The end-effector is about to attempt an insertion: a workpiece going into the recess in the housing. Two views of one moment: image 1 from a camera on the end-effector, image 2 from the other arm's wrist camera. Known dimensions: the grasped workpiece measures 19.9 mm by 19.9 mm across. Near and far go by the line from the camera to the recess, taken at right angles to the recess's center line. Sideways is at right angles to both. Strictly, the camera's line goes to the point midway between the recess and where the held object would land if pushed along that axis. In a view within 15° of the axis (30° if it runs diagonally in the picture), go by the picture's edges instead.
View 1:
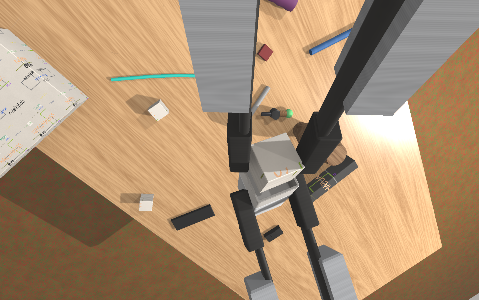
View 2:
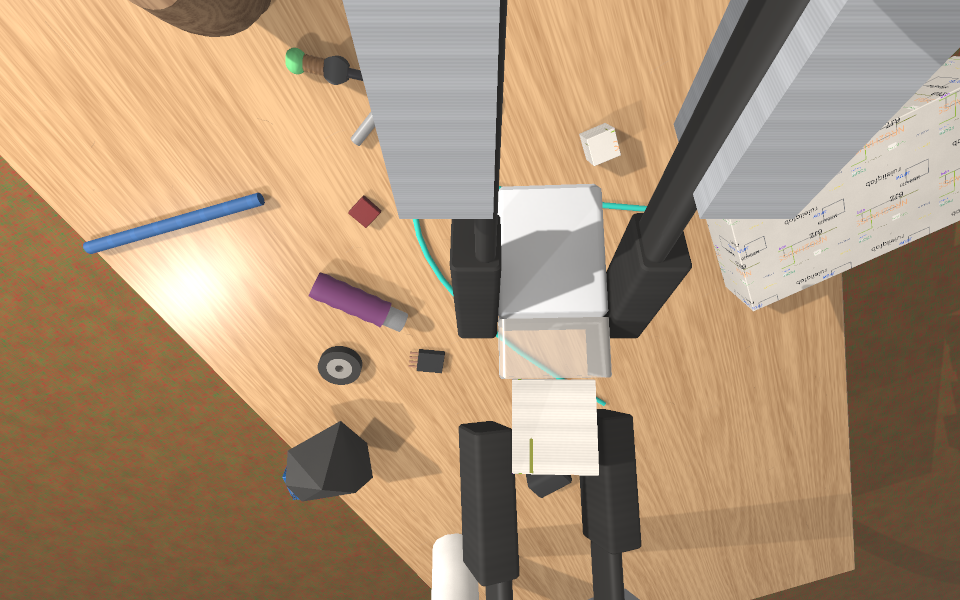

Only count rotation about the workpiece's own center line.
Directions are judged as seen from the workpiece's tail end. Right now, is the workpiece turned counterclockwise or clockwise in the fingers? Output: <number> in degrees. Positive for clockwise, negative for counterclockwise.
-24

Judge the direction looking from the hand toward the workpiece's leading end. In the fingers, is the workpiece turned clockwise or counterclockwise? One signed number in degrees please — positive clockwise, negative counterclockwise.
-24

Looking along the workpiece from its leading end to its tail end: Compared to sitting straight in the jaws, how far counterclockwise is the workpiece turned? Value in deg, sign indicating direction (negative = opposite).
-24
